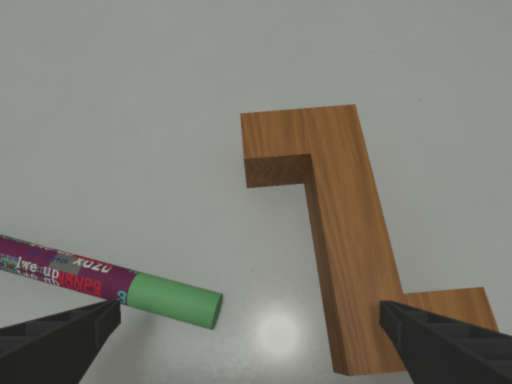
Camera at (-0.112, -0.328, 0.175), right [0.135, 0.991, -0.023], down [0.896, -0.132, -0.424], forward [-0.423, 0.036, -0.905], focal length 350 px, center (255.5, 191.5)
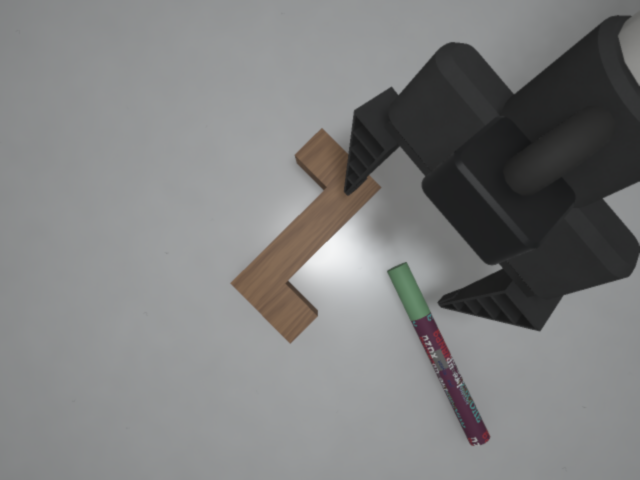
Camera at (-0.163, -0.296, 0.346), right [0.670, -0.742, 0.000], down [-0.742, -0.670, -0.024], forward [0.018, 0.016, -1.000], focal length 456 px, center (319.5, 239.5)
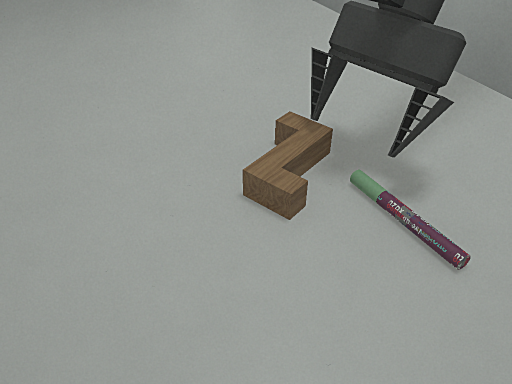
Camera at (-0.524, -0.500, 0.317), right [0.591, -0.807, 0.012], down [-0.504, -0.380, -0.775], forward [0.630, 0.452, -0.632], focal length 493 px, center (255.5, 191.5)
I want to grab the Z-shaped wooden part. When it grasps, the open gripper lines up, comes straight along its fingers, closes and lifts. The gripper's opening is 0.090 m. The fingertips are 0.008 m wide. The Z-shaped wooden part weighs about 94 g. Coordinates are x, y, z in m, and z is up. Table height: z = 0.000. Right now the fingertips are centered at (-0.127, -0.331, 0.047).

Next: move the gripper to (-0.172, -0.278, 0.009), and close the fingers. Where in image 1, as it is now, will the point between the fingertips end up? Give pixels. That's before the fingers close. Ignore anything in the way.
(345, 211)

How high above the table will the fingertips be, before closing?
0.009 m

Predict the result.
It's held firmly, and lifts cleanly.

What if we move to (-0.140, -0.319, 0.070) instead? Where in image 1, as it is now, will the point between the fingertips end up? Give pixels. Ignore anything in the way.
(279, 253)

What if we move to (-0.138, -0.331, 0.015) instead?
(248, 294)

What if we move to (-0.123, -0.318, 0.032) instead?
(285, 320)

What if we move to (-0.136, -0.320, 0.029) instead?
(275, 290)

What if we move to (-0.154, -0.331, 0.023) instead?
(243, 253)

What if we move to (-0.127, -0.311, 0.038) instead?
(303, 306)

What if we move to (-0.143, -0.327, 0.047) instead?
(255, 265)

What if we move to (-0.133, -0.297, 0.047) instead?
(341, 280)
